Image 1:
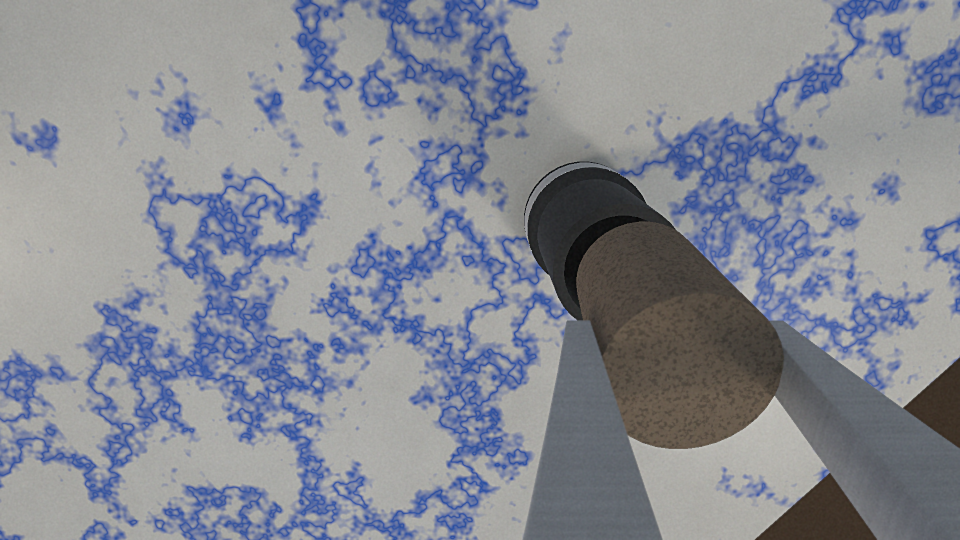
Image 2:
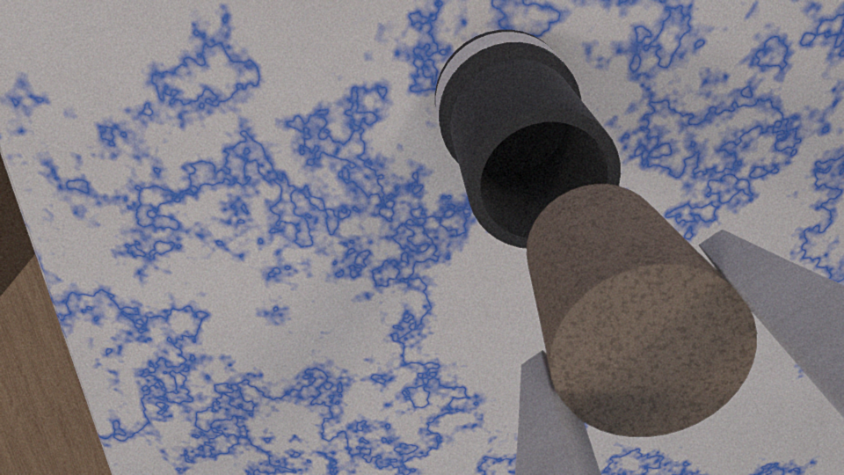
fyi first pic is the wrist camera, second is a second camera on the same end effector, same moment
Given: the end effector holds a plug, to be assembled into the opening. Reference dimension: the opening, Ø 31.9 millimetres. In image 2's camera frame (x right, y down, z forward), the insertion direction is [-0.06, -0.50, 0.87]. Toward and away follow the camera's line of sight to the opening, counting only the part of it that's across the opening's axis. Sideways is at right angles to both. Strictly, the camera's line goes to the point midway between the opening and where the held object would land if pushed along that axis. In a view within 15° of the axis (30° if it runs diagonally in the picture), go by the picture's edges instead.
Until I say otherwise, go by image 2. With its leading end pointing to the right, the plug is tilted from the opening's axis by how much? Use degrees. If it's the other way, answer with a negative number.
0
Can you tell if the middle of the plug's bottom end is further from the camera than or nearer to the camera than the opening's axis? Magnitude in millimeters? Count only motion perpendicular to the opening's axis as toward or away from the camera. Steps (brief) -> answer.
Image 2: leading end at [594, 248], opening at [544, 182]
Image 1: leading end at [637, 279], opening at [619, 270]
Let g be the gap along the axis, d the offset away from image 2's camera, and s the offset to the right in image 2
s ≈ 3.2 mm
In image 2 it looks 17.6 mm out along the axis: 0.48 g + 0.88 d - 0.02 s = 17.6
In image 1 it looks 4.3 mm out along the axis: 0.38 g - 0.61 d - 0.7 s = 4.3
Solving: g = 26.4 mm, d = 5.7 mm
Answer: Further, 5.7 mm
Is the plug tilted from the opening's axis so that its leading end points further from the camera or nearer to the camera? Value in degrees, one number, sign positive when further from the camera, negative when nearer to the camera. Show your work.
Leading end at [594, 248]
30 mm back along its center line: [633, 320]
If it were straight, that would be at [641, 333]
The difference has a component of 15.0 px nearer to the camera
At about 4.28 px/mm, that's 15.0 / 4.28 = 3.5 mm
Its back end leans asin(3.5 / 30) = 7° that way, so its leading end points further from the camera
Answer: 7
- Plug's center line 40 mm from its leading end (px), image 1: [687, 372]
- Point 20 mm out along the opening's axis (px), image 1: [637, 293]
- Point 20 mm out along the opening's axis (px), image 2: [563, 221]
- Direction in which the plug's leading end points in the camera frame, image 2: [0.00, -0.41, 0.91]
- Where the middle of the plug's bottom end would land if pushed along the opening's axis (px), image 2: [564, 194]
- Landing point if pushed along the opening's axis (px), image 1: [613, 249]
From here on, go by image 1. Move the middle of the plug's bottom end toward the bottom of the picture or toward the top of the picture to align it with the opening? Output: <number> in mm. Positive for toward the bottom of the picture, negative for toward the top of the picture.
6.1
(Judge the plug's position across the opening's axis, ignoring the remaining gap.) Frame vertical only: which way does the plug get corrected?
Toward the bottom
